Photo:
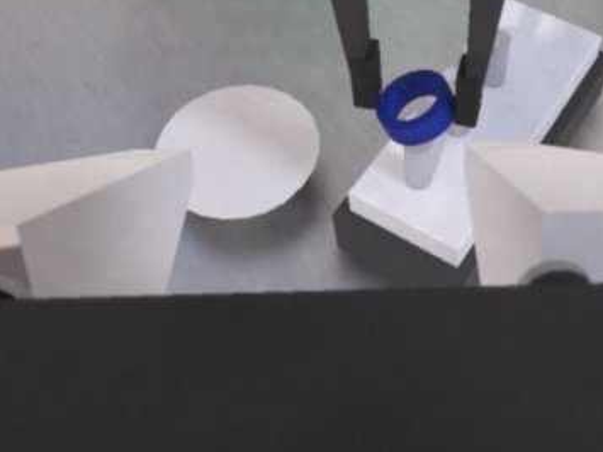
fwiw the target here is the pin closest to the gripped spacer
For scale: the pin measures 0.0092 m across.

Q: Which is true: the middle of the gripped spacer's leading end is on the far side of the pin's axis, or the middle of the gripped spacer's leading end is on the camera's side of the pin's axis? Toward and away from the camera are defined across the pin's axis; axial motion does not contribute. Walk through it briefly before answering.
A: Lower end at (421, 116), pin at (418, 142)
Gap along the axis ≈ 18.2 mm
Pushed straight on, it lands at (421, 153)
Its miss has a component of 10.9 px towards the camera
Scale that way ≈ 2.57 px/mm
Offset = 10.9 / 2.57 = 4.2 mm
=> Camera's side

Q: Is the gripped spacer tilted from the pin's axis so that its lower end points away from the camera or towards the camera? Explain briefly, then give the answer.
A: Lower end at (421, 116)
10 mm back along its center line: (408, 93)
If it were straight, that would be at (421, 94)
The difference has a component of 2.0 px away from the camera
At about 2.72 px/mm, that's 2.0 / 2.72 = 0.7 mm
Its tail end leans asin(0.7 / 10) = 4° that way, so its lower end points towards the camera
=> Towards

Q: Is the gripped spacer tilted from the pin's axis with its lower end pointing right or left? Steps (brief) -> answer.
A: Lower end at (421, 116)
10 mm back along its center line: (408, 93)
If it were straight, that would be at (421, 94)
The difference has a component of 12.6 px left
At about 3.54 px/mm, that's 12.6 / 3.54 = 3.6 mm
Its tail end leans asin(3.6 / 10) = 21° that way, so its lower end points right
=> Right

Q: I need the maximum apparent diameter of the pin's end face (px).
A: 29 px

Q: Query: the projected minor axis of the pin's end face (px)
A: 23 px

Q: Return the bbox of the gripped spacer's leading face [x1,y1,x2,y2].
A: [386, 87, 457, 146]

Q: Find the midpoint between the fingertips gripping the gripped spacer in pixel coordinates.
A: (417, 105)

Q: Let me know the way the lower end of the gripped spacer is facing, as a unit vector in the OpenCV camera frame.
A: [0.37, 0.57, 0.73]
